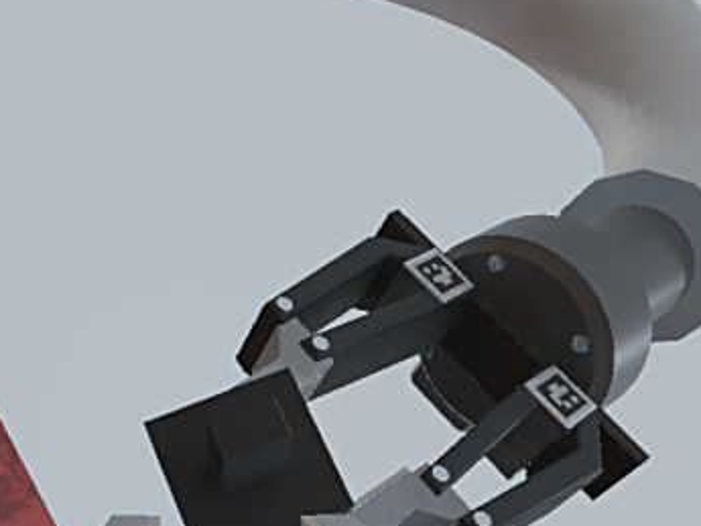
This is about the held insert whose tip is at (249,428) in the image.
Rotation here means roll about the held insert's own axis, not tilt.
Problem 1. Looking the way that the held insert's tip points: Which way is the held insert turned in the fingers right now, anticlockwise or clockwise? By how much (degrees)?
anticlockwise, 15.9 deg

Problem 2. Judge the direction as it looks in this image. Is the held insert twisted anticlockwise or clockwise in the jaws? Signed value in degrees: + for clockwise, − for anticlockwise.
15.9
